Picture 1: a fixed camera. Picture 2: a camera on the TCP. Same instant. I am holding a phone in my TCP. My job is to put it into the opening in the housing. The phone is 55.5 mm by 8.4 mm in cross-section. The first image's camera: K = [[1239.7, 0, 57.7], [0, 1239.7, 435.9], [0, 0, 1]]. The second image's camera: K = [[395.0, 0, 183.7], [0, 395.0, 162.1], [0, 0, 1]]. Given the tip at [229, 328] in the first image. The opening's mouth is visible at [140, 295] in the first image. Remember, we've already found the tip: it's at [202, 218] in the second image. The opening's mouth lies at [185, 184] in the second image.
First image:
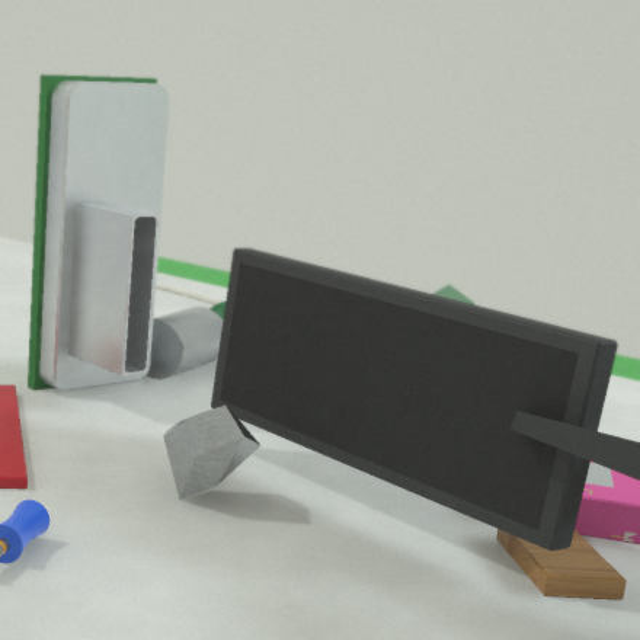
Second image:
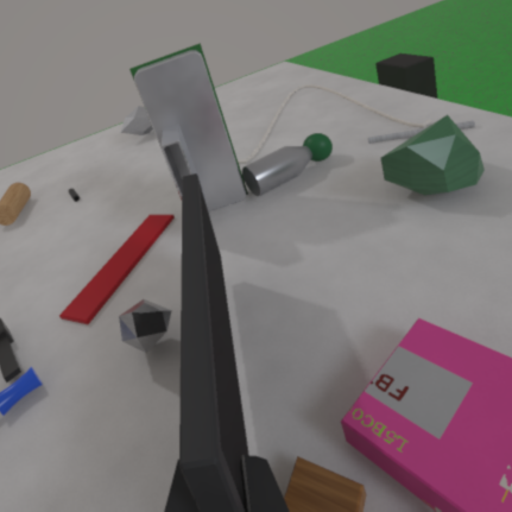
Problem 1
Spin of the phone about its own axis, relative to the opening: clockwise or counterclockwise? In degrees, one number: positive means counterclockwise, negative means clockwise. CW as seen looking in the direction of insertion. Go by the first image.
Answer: -4
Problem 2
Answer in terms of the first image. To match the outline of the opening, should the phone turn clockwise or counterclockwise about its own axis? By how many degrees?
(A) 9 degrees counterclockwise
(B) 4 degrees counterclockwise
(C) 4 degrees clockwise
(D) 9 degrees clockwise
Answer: B
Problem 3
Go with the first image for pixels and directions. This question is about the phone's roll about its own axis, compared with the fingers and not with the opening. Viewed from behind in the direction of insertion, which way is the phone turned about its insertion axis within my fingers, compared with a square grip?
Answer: Anticlockwise
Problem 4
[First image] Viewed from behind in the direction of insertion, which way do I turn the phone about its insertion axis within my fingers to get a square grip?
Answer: Clockwise
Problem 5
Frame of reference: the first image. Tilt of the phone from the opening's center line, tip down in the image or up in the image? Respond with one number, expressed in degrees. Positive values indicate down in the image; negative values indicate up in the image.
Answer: -1
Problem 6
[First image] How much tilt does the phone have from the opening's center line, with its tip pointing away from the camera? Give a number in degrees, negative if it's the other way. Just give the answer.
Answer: 1
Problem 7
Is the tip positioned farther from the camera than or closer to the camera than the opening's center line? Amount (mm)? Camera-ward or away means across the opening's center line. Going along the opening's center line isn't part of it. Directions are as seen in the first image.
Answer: Farther, 8 mm
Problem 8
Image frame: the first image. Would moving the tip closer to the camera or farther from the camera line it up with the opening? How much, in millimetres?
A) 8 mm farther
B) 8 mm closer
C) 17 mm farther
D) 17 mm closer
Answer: B
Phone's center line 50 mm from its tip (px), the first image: [334, 364]
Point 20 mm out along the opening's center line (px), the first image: [175, 306]
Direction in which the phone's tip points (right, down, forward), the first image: [-0.54, -0.29, 0.79]
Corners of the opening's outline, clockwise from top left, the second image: [163, 147], [178, 142], [206, 218], [192, 222]
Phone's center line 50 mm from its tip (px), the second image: [207, 278]
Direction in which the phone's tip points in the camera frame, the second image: [0.00, -0.39, 0.92]
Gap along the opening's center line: 41 mm
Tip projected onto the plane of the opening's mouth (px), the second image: [198, 186]
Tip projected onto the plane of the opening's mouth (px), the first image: [155, 305]
